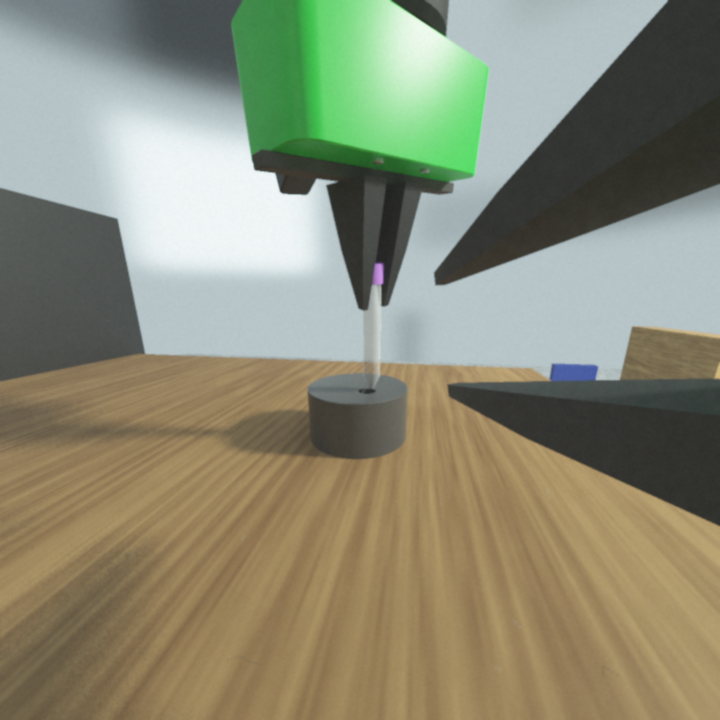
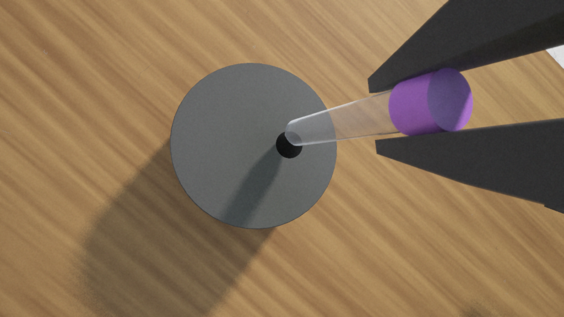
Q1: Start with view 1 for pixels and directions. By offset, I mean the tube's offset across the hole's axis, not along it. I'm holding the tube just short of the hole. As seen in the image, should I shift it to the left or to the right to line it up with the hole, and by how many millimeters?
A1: To the left, 3.4 mm

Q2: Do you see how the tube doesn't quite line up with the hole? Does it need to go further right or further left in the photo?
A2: It needs to go further left.

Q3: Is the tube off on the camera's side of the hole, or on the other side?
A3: the other side

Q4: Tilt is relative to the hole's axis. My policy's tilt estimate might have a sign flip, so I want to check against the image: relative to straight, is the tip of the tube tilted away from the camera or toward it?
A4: The tip is tilted away from the camera.

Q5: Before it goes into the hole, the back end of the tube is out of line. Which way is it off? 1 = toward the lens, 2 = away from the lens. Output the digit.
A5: 1

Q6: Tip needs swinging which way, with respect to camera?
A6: Toward the camera.
